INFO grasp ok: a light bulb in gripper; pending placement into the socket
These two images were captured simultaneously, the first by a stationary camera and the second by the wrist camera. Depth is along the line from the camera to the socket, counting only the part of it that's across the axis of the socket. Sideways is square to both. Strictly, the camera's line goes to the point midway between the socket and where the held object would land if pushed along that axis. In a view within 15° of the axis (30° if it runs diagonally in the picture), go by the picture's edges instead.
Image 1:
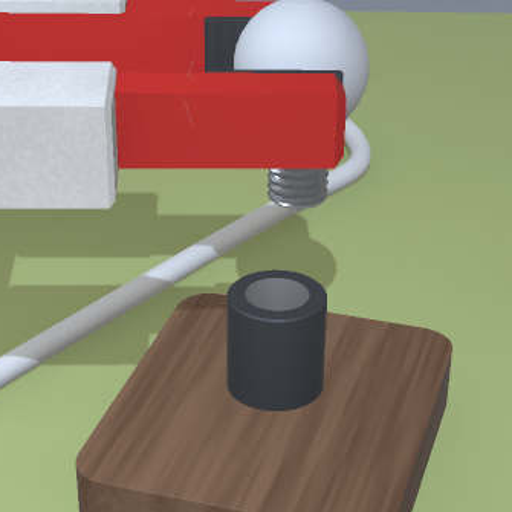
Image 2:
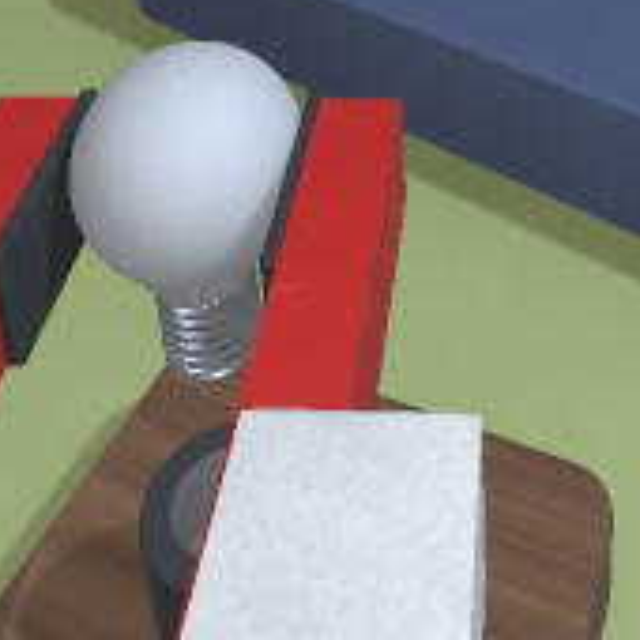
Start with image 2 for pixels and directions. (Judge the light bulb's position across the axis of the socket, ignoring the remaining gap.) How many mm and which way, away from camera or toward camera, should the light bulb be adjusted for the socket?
3.3 mm toward the camera.
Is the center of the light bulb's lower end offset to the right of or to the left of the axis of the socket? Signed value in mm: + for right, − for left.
1.3
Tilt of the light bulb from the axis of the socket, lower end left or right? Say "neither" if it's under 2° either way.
neither
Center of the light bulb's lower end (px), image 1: (297, 196)
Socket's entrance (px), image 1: (277, 294)
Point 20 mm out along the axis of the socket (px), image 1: (279, 207)
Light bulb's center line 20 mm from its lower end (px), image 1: (300, 101)
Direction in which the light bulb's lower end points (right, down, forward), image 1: [-0.03, 0.83, 0.55]
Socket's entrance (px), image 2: (225, 499)
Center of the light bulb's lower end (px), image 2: (214, 339)
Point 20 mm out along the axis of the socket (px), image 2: (209, 381)
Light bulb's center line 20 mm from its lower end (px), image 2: (197, 208)
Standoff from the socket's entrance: 22.3 mm
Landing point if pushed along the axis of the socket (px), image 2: (232, 470)
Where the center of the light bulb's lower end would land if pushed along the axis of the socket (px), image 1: (294, 293)
